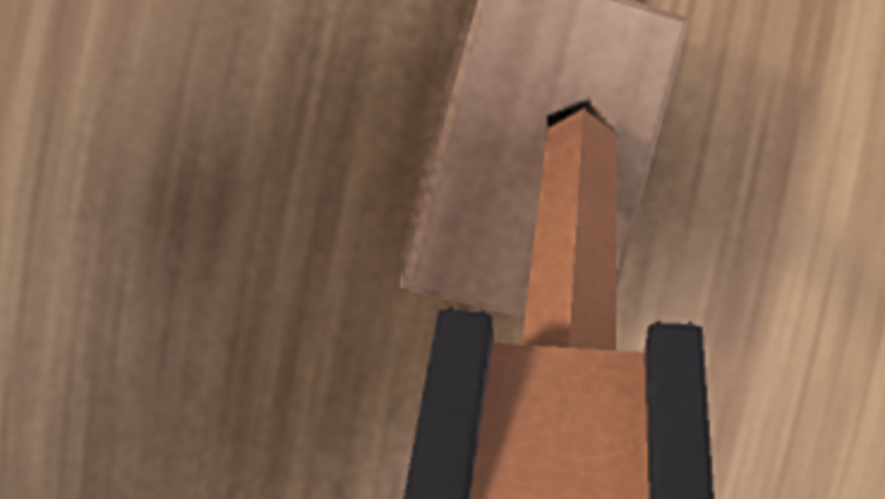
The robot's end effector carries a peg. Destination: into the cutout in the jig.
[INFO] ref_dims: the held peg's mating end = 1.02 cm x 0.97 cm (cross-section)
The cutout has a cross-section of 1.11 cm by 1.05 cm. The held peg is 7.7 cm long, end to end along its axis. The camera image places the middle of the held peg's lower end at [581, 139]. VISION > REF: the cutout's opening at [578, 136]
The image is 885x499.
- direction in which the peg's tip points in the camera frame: [0.01, -0.44, 0.90]
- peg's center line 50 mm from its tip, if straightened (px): [677, 167]
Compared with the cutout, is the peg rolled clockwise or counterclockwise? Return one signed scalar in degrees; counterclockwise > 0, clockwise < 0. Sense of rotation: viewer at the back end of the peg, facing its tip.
14
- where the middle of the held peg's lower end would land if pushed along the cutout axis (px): [578, 138]
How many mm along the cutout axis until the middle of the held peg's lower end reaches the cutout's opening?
Can't tell exactly from nearly end-on: about 0 to 14 mm. A side view would help.
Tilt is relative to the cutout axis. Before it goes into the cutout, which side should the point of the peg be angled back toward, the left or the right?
It should be angled back toward the left.
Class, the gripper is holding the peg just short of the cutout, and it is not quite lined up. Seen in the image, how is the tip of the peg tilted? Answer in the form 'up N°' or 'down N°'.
up 27°
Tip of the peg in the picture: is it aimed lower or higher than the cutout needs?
higher
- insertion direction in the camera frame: [-0.22, 0.00, 0.98]
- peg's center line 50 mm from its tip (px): [567, 371]
